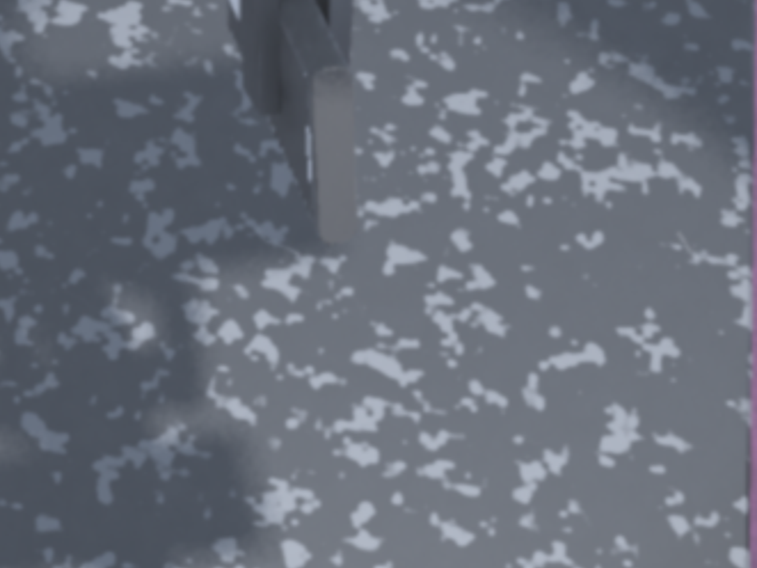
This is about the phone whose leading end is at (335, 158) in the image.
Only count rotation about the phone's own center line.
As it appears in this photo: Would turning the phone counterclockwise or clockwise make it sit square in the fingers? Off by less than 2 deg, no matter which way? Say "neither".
Clockwise
